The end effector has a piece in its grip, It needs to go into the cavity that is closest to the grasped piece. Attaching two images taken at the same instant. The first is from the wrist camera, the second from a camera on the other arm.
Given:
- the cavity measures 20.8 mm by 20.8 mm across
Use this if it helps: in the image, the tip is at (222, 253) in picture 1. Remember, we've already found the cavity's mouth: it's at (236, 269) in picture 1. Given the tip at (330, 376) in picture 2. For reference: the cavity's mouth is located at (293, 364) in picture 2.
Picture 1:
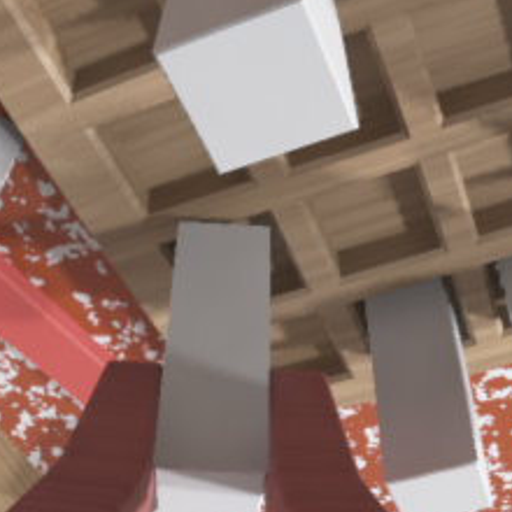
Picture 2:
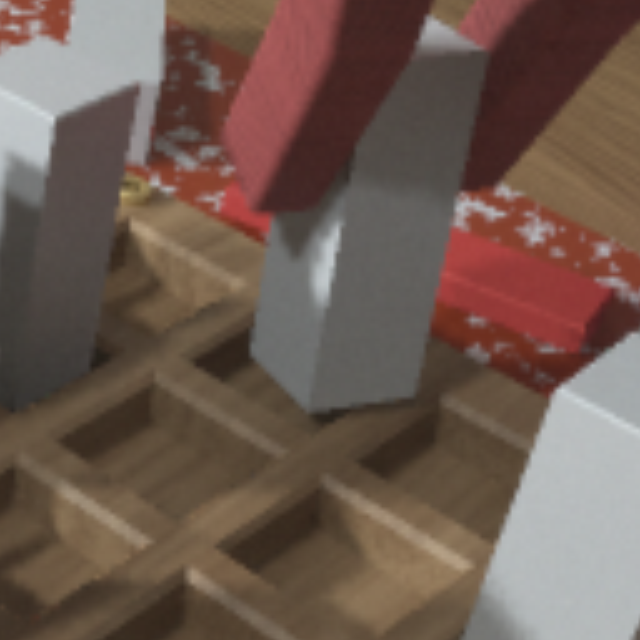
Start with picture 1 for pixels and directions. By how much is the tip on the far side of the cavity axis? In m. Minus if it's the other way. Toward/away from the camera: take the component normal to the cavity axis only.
-0.0050

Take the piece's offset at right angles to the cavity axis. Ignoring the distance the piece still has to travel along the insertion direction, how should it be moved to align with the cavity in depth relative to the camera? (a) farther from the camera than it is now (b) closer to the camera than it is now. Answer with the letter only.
a

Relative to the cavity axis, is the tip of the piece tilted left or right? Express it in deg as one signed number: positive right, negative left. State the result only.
-1

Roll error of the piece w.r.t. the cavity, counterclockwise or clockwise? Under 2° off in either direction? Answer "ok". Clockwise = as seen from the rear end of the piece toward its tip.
Clockwise

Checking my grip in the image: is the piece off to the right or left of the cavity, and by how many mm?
Left, 2.9 mm

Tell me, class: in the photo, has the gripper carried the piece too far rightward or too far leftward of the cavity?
It has carried it too far leftward.

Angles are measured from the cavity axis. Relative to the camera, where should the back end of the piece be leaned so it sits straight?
Toward the camera

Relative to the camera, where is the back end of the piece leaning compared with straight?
Away from the camera
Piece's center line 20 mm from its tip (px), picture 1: (217, 339)
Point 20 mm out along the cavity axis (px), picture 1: (232, 347)
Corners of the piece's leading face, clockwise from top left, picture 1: (179, 220), (269, 225), (262, 283), (179, 279)
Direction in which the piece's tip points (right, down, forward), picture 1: [0.05, -0.72, 0.69]
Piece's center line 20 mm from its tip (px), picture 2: (354, 246)
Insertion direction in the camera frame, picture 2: [-0.06, 0.79, 0.61]
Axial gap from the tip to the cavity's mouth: 0.0011 m
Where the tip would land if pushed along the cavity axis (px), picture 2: (328, 382)
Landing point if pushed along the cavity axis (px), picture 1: (223, 249)

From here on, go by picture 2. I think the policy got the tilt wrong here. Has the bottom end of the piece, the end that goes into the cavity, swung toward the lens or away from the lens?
toward

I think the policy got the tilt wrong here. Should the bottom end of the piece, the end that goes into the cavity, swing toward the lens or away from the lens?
away
